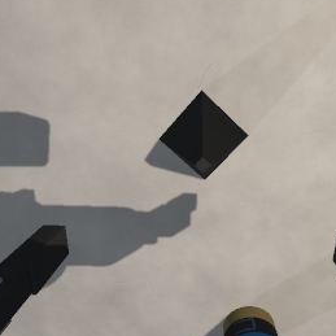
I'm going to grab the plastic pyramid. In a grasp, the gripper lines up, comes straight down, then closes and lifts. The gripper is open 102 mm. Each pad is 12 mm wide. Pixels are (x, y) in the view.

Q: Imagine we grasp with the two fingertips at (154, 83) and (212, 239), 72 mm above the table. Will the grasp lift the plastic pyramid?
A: No.
